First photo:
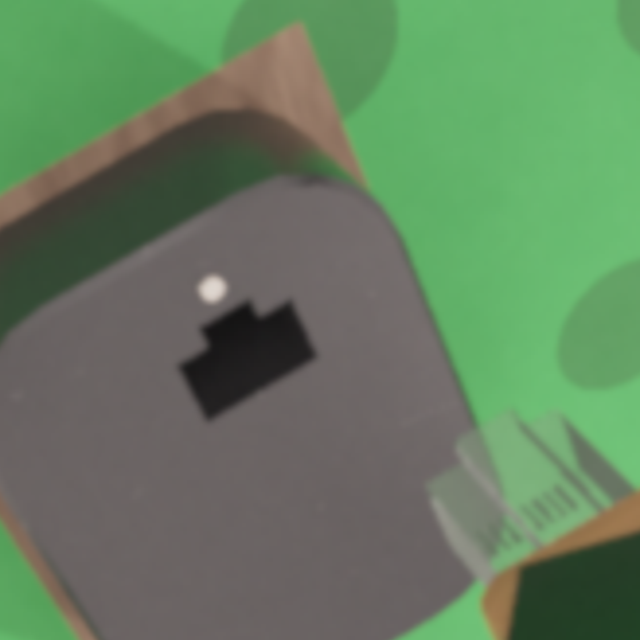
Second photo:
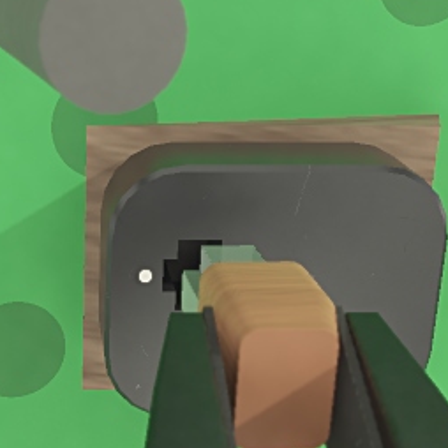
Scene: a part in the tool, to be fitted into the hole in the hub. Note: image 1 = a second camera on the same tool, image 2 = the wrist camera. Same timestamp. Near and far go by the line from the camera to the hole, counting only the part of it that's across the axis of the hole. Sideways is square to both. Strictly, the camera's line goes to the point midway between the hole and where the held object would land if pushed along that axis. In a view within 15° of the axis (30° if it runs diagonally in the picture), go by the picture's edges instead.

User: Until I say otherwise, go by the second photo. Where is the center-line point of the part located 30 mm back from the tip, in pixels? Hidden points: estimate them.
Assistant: (279,381)
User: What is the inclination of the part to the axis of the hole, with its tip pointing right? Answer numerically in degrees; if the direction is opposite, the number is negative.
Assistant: -2
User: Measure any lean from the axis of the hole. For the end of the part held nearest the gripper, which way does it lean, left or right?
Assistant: right
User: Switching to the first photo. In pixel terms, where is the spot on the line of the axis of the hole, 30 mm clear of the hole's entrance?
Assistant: (377,526)
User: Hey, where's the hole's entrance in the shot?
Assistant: (248,361)
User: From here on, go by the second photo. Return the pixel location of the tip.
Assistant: (224,288)
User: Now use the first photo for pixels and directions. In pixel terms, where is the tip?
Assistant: (501,475)
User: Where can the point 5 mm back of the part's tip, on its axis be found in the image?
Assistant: (531,509)
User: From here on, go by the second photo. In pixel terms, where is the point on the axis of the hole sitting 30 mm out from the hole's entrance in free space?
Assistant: (227,344)
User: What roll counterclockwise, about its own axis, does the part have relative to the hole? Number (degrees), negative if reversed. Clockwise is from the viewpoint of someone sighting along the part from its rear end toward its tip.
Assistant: 0
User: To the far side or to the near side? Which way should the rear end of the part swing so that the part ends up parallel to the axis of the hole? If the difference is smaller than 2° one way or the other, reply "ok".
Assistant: ok
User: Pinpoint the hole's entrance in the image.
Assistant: (198,275)
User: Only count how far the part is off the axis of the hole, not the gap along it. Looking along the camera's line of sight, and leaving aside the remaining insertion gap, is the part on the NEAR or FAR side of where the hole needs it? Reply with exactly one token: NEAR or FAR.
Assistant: NEAR
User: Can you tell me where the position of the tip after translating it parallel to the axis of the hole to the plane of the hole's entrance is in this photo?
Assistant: (190,216)
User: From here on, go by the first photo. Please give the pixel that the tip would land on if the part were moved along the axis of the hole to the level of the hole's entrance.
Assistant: (333,292)
